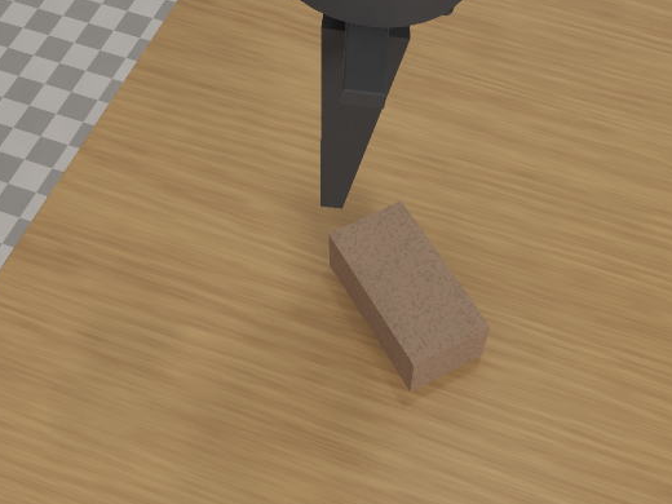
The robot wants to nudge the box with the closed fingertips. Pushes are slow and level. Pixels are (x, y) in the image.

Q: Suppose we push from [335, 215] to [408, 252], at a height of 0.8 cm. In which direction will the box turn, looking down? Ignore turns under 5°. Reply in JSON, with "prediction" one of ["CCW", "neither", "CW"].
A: {"prediction": "CW"}
